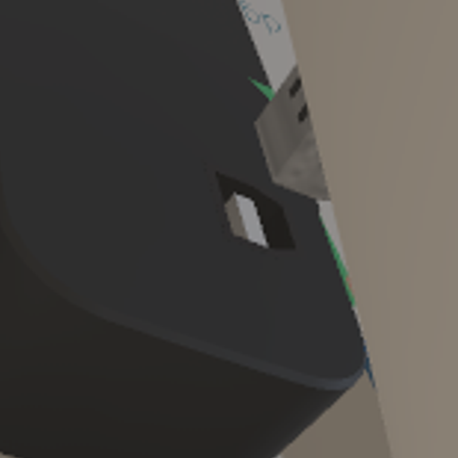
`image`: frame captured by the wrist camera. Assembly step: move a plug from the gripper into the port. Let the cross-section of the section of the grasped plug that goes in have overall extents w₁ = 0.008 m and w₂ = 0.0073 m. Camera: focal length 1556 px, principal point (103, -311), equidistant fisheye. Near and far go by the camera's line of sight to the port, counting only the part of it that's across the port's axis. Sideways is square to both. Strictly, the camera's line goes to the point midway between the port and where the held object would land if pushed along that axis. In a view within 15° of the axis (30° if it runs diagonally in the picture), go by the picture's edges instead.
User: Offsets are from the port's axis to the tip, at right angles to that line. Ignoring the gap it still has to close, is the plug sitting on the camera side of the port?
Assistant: Yes
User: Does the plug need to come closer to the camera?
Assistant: No.
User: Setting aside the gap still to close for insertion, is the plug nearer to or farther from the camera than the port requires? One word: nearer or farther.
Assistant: nearer
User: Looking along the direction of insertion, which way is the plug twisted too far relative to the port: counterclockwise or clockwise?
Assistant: clockwise
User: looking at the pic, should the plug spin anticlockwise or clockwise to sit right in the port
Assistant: anticlockwise
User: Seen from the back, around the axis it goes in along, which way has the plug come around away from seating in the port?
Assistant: Clockwise
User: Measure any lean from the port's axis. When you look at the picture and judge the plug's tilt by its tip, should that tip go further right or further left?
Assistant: The tip should go further left.
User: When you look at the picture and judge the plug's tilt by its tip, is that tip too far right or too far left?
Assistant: The tip is too far right.
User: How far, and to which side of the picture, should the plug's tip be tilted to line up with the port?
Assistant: 6° to the left
